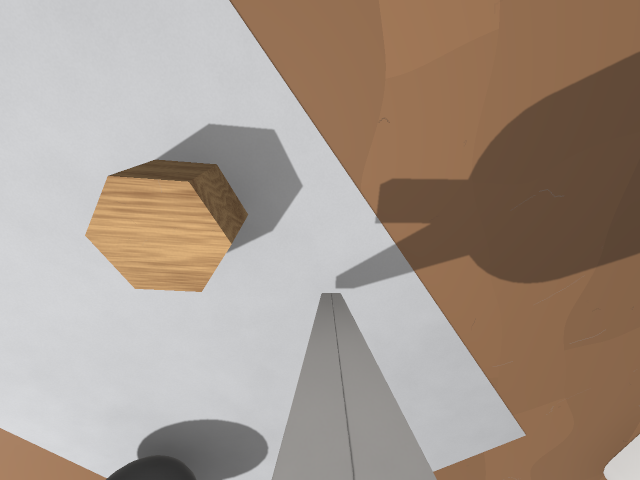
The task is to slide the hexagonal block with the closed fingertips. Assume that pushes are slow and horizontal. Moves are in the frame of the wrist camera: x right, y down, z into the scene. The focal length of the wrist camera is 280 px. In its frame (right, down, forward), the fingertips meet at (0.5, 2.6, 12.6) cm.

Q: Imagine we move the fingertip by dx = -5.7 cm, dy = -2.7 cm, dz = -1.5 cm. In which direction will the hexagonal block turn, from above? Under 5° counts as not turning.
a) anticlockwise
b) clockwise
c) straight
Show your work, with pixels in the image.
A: The push goes from (330, 297) to (189, 238).
In the image, it goes mostly left.
The center of mass is at (177, 223). Projected to the push's height, it's at (185, 217).
The push's line passes below the center of mass.
Pushing left, below the center of mass, turns it clockwise.
Answer: b

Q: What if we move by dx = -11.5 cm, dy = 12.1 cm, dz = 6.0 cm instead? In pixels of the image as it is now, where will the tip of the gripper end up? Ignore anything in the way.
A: (155, 461)
